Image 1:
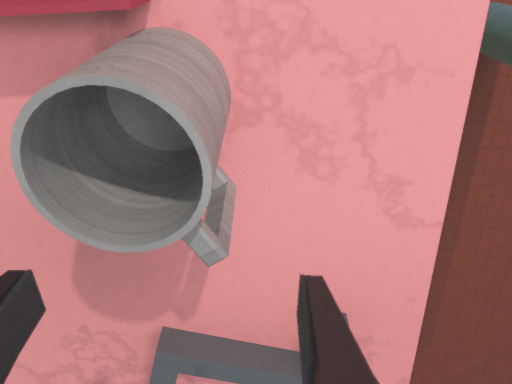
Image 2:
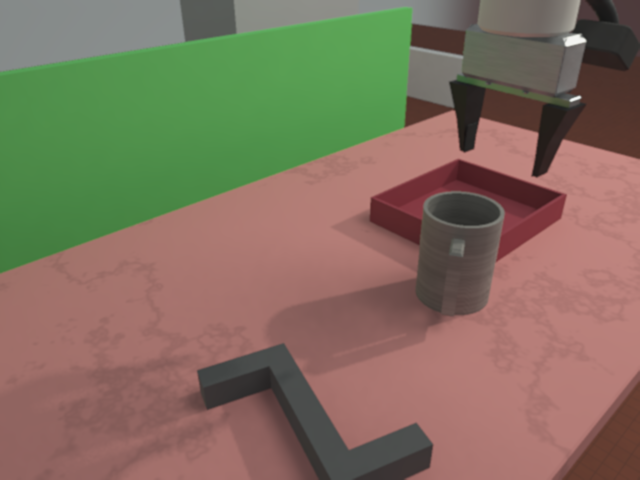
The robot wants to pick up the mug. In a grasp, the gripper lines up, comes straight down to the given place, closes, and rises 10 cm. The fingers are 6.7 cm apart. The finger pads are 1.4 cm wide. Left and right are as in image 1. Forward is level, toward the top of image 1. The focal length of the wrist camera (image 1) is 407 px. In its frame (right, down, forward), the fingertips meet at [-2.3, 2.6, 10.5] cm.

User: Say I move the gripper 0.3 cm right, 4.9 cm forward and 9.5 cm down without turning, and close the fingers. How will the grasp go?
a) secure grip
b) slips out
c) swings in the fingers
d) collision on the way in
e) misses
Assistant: d

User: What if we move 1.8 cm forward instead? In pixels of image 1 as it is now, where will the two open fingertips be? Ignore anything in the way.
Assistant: [18, 232] and [302, 237]

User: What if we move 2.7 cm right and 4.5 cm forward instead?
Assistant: [113, 129] and [445, 133]

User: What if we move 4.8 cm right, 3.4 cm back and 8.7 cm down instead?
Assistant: [243, 214] and [382, 216]

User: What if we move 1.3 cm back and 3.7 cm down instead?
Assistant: [99, 241] and [288, 244]
